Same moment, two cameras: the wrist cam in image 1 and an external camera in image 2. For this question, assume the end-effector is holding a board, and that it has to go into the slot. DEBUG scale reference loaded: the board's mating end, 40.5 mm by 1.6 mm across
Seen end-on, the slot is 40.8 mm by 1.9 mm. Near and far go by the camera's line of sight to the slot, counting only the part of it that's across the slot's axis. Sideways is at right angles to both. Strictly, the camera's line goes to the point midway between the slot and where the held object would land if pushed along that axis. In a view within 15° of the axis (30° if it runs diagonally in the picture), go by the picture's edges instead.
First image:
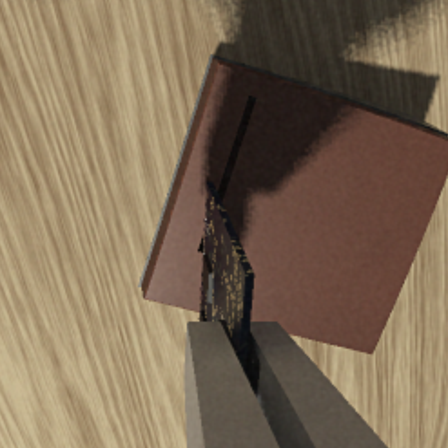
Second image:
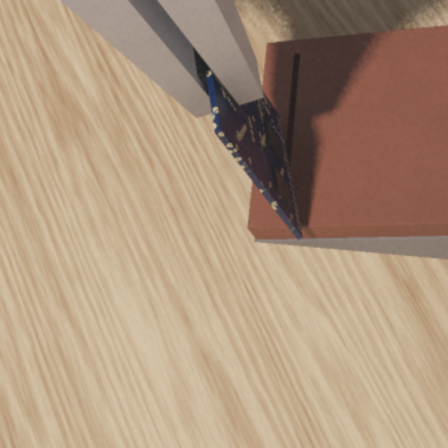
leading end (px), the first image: [205, 261]
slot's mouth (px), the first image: [226, 176]
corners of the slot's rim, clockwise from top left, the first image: [249, 95], [256, 97], [204, 253], [197, 251]
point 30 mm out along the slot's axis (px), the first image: [250, 215]
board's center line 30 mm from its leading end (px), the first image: [219, 310]
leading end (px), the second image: [288, 175]
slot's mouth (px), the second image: [291, 112]
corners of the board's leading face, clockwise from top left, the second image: [274, 118], [279, 116], [303, 238], [297, 239]
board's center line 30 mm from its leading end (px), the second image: [252, 124]
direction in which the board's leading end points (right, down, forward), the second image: [0.37, 0.46, 0.80]
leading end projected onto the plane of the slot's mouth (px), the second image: [290, 178]
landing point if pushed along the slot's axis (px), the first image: [204, 258]
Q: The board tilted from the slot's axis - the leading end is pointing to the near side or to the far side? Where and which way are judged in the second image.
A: near side
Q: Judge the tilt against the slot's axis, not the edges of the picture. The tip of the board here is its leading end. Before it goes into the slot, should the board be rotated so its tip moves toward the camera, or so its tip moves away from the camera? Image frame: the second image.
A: It should be rotated so its tip moves away from the camera.
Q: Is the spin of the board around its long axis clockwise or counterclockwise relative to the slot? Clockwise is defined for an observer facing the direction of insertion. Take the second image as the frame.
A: counterclockwise
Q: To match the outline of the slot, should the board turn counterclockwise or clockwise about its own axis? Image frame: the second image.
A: clockwise
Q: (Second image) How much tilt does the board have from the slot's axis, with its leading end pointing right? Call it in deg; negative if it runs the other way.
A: 1
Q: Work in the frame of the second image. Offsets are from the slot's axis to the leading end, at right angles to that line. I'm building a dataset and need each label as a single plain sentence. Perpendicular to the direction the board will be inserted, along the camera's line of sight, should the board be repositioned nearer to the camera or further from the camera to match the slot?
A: It should be repositioned further from the camera.
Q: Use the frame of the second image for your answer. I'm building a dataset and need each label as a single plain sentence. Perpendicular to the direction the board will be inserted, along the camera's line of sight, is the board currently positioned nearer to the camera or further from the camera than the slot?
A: It is positioned nearer to the camera.
